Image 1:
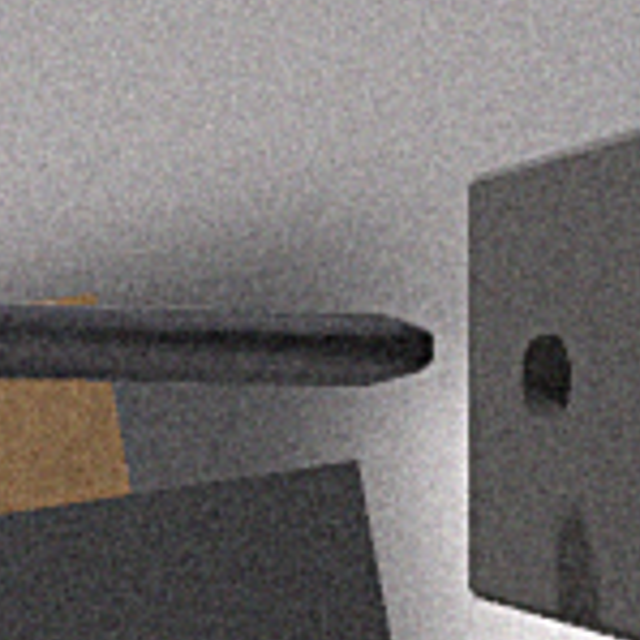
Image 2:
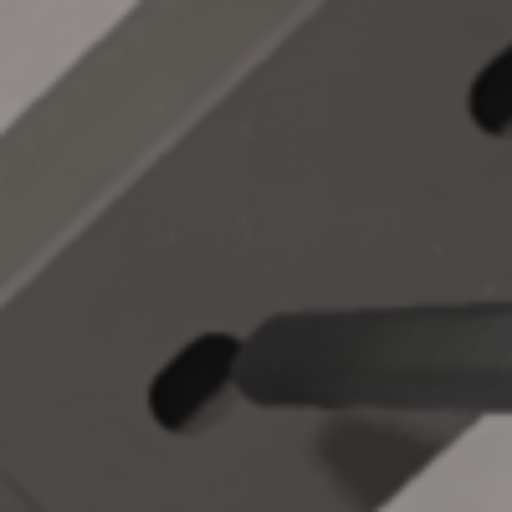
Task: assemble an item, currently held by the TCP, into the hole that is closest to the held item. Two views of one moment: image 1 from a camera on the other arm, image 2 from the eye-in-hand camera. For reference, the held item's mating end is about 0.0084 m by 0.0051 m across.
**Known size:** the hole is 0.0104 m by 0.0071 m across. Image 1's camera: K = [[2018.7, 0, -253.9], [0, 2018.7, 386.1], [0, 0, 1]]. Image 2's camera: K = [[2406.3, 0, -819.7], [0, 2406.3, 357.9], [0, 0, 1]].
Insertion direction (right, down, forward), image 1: [1.00, 0.00, 0.00]

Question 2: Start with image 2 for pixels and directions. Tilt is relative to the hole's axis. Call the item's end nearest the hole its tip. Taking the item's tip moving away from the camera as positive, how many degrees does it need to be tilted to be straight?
2.3°
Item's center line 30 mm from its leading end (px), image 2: (440, 358)
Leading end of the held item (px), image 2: (254, 359)
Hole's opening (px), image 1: (545, 378)
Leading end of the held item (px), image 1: (420, 351)

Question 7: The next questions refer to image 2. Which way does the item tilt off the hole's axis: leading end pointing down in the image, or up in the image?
Down

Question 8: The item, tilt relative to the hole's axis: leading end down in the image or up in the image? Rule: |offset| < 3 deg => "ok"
Down

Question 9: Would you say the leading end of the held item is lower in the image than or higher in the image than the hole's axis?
Higher

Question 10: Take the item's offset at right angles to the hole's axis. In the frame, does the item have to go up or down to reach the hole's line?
It has to go down in the frame.
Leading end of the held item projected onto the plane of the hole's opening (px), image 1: (558, 351)
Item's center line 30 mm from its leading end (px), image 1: (59, 342)
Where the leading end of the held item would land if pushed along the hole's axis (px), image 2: (207, 347)
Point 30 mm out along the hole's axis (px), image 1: (180, 378)
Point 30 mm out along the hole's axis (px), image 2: (341, 425)
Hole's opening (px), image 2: (201, 384)

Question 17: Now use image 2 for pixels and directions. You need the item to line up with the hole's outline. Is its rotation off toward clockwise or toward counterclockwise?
It's off toward counterclockwise.

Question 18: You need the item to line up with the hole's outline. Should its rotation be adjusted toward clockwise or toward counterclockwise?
It should be adjusted toward clockwise.

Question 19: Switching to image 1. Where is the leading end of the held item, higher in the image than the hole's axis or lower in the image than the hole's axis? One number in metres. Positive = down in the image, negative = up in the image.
-0.0022

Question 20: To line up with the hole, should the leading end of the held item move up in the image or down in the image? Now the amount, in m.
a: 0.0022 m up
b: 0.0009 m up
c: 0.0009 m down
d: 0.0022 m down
d
